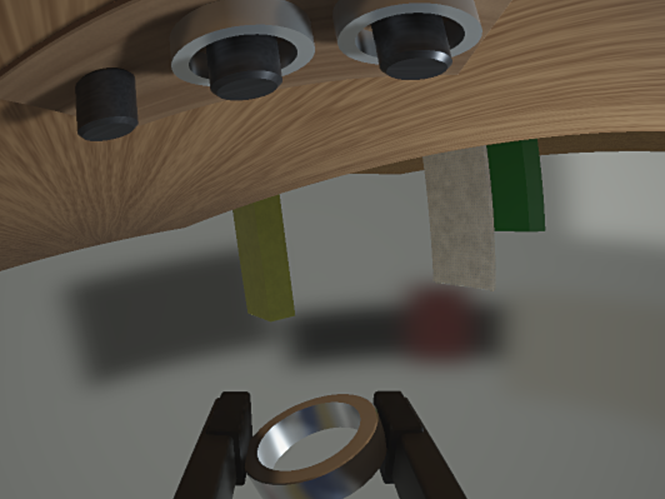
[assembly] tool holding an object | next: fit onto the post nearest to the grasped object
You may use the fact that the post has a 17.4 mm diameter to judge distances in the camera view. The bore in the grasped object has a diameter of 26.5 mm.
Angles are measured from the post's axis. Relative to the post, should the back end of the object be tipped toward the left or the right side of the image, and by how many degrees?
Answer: Toward the left side, 15.1 degrees
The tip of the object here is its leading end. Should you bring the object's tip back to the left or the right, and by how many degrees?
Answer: The right, 15.1°
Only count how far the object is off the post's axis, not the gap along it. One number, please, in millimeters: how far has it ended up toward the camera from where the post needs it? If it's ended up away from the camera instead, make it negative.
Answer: +12 mm
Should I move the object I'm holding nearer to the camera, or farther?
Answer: I should move it farther.
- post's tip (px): (247, 90)
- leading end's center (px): (307, 433)
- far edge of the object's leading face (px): (302, 402)
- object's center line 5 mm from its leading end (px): (315, 449)
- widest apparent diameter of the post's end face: 61 px
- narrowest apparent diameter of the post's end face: 21 px
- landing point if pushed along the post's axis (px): (259, 68)
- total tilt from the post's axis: 15.1°
